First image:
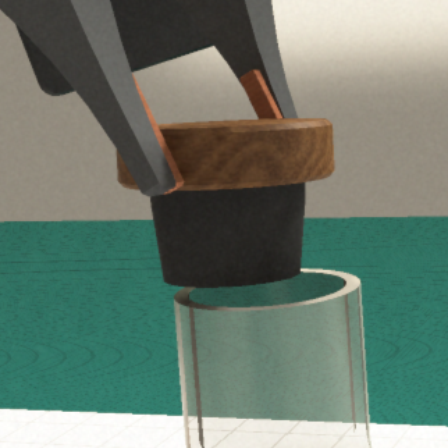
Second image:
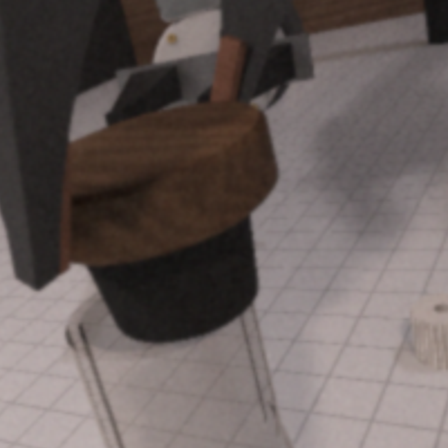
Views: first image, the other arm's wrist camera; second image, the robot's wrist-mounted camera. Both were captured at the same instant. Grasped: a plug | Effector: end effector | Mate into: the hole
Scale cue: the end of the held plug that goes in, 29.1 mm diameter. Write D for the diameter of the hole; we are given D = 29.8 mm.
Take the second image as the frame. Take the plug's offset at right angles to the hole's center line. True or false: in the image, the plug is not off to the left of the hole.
True

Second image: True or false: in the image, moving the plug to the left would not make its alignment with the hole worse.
True

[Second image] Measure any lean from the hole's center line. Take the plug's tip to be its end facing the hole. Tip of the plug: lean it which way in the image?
Left

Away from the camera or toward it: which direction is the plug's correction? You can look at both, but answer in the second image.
Away from the camera.

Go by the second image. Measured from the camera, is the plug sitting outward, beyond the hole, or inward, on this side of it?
Inward

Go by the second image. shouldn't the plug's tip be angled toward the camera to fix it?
yes
